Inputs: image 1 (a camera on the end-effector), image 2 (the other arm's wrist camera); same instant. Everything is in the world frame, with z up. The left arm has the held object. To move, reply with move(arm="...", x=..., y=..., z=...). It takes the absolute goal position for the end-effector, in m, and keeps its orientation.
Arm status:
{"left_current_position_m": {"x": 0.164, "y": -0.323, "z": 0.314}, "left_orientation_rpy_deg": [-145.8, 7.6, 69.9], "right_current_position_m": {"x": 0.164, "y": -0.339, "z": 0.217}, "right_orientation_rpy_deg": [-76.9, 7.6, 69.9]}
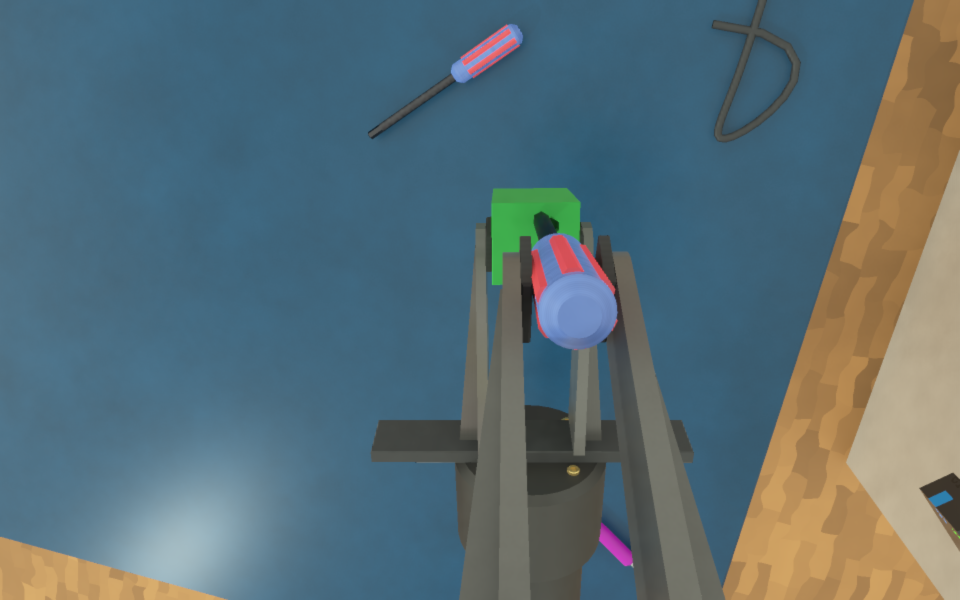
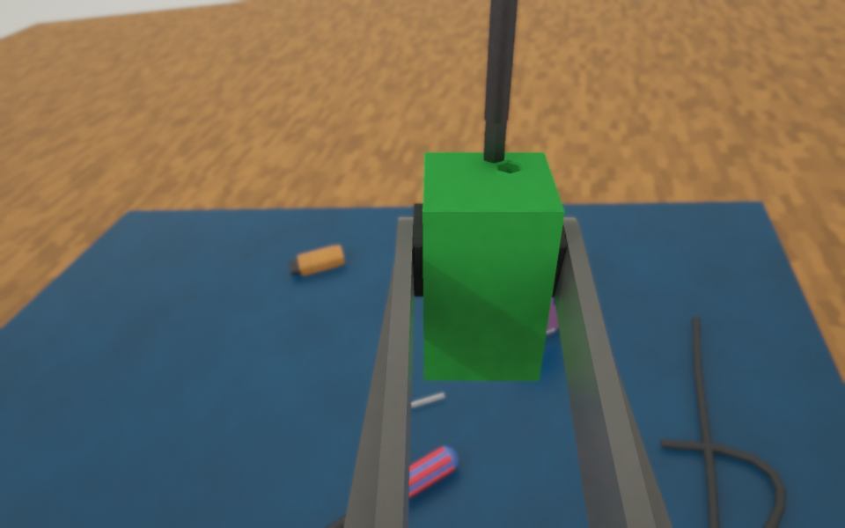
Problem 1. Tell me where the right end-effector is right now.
{"x": 0.164, "y": -0.339, "z": 0.217}
